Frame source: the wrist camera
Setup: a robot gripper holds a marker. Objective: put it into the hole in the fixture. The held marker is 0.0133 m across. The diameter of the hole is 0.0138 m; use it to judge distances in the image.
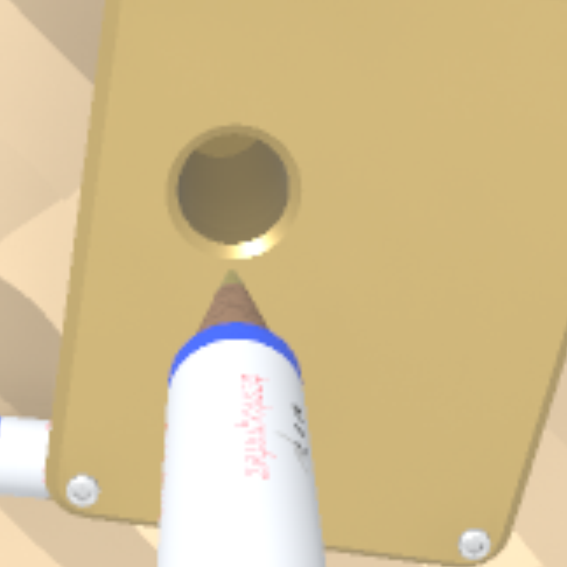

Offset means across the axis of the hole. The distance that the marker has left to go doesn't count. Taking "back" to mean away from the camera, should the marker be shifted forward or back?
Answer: forward
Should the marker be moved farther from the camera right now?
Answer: No
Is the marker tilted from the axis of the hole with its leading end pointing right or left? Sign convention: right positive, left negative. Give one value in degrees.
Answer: +2
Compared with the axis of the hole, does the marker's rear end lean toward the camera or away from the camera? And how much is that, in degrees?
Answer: 2° away
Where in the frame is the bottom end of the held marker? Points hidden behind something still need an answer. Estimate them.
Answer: [231, 275]
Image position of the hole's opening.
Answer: [233, 193]
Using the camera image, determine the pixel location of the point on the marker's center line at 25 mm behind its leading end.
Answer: [234, 362]
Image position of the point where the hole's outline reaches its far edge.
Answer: [241, 247]
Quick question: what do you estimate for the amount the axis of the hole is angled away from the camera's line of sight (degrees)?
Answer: 16
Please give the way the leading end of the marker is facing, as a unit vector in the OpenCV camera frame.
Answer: [0.03, -0.51, 0.86]
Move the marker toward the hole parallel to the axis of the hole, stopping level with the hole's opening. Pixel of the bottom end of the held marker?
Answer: [228, 250]
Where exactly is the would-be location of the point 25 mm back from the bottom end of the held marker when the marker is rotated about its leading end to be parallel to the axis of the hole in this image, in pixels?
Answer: [241, 355]
